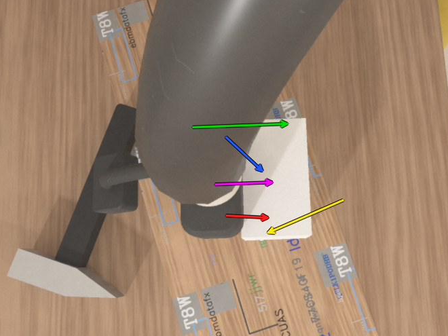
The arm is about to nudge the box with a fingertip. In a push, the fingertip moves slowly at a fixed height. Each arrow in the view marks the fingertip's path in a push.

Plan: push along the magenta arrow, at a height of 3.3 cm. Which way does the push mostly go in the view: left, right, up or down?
right

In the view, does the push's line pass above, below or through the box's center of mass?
Through it

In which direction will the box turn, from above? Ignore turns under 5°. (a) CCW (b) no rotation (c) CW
b
